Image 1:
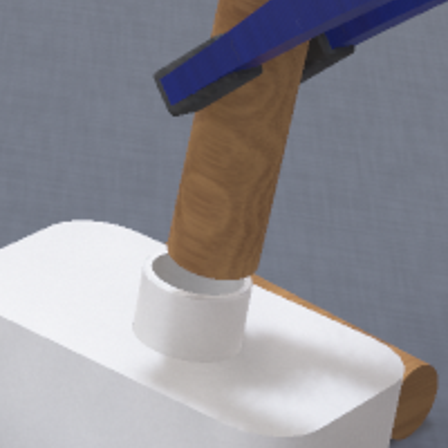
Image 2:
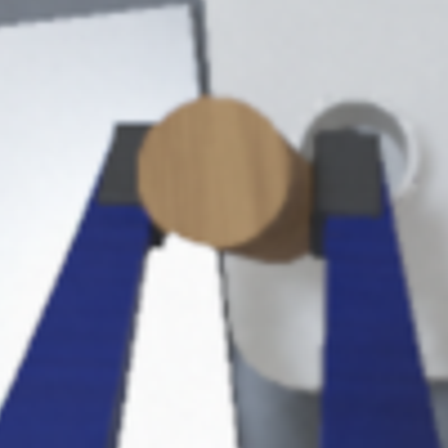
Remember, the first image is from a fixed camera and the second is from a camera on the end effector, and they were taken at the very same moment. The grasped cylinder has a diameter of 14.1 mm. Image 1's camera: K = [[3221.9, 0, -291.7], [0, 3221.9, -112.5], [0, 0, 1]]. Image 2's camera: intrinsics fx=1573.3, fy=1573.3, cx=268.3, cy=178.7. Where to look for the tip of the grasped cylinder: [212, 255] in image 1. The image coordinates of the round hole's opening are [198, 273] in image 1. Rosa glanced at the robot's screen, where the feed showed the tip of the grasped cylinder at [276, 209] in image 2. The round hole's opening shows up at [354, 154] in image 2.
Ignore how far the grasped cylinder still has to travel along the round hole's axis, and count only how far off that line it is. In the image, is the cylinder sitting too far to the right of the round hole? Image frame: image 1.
Yes
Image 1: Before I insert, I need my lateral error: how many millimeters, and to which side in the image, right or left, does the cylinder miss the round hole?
1.7 mm, right
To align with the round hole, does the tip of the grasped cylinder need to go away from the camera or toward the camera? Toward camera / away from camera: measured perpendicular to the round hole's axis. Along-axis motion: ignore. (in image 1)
away
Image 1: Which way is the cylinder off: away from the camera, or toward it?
toward
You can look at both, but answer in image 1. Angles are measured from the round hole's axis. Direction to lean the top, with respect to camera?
Away from the camera.
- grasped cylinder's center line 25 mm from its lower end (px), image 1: [243, 112]
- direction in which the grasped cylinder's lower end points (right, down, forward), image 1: [-0.12, 0.90, 0.42]
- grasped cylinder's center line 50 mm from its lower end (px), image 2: [220, 175]
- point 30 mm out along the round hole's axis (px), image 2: [353, 109]
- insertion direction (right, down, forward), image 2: [0.06, 0.15, 0.99]
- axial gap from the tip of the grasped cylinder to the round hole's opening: 9.7 mm
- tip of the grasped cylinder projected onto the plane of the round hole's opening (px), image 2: [280, 218]
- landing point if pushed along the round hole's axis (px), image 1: [202, 311]
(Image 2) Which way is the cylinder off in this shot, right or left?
It's off to the left.
